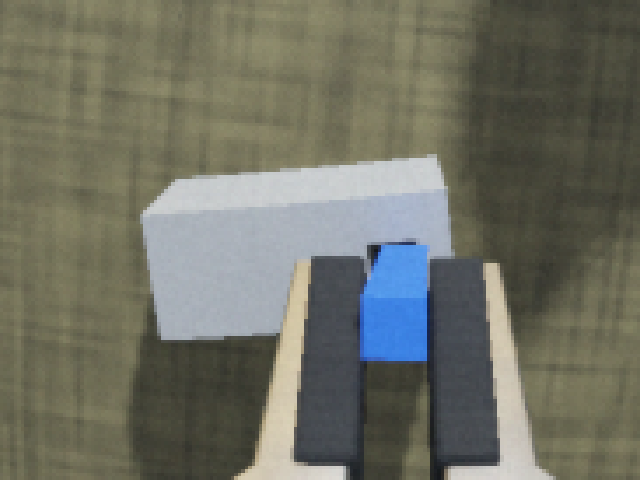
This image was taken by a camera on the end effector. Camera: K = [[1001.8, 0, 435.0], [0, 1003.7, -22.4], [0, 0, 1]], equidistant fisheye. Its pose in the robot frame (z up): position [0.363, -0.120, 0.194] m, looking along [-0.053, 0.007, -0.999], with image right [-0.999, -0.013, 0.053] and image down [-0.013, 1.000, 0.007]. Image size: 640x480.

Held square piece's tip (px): [405, 267]
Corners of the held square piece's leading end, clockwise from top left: [383, 245], [427, 245], [427, 289], [382, 288]
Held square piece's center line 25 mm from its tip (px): [400, 290]
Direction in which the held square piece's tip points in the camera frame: [-0.01, 0.15, 0.99]
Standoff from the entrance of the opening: 2.6 mm
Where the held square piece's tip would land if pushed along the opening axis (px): [404, 262]
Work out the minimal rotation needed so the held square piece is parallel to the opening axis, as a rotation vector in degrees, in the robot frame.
[-9, -3, 0]
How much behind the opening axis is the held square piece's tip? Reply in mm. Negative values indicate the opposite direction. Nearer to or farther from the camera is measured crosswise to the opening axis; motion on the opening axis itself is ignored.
-0.7
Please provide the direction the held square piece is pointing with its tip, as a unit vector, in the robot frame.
[-0.05, 0.16, -0.99]
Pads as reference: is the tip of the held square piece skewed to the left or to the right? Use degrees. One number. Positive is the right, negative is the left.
2
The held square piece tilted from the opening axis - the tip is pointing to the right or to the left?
Right
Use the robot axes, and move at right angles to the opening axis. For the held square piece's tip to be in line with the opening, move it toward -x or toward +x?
+x
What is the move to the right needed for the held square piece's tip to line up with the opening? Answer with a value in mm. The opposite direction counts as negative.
-1.9
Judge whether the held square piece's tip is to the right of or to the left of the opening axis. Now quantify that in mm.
1.9 mm right
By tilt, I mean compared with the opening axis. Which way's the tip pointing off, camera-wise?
Away from the camera.
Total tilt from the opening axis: 10°
